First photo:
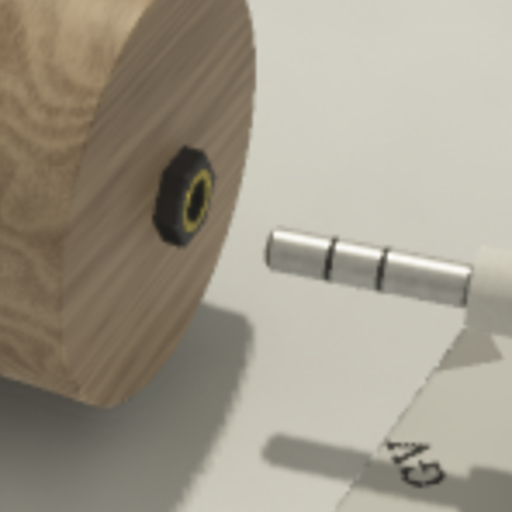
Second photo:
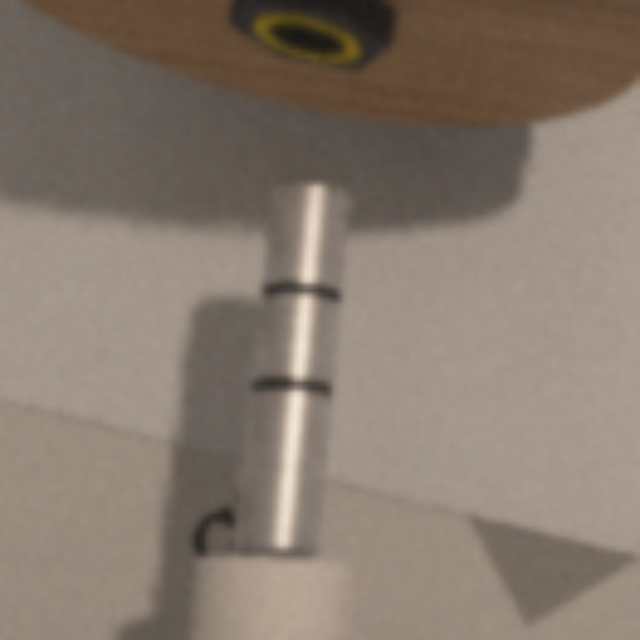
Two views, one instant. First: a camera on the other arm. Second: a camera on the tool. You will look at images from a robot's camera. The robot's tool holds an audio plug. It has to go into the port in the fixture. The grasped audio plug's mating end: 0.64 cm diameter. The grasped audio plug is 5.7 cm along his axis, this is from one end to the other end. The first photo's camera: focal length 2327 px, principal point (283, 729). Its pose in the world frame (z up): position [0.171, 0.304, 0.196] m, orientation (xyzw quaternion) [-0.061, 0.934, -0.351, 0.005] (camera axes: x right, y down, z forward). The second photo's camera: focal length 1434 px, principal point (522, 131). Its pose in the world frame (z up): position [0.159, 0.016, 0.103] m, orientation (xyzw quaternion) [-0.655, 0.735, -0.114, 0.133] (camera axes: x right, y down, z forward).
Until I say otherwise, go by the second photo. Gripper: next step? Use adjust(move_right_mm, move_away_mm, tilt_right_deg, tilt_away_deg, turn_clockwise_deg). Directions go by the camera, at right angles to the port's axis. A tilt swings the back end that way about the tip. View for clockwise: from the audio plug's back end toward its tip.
adjust(-3.4, -5.1, -8, 2, 0)
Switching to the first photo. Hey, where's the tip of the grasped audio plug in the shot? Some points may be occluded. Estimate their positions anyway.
(268, 247)
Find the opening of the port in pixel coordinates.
(196, 201)
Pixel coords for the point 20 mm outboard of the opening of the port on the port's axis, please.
(326, 239)
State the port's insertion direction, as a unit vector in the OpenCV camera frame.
[-0.91, -0.32, 0.24]
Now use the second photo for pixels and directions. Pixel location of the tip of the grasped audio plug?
(311, 185)
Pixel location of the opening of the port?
(307, 39)
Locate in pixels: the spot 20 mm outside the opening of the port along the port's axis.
(244, 274)
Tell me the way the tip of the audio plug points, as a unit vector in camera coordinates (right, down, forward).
[0.04, -0.94, 0.34]
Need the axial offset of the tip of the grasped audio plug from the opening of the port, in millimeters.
10.5 mm
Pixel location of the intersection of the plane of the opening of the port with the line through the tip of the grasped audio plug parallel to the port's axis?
(341, 70)
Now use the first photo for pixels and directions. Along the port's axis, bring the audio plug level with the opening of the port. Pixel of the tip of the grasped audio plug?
(202, 227)
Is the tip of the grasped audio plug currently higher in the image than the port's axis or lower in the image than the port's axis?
Lower
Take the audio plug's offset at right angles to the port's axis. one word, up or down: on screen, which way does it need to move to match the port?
up
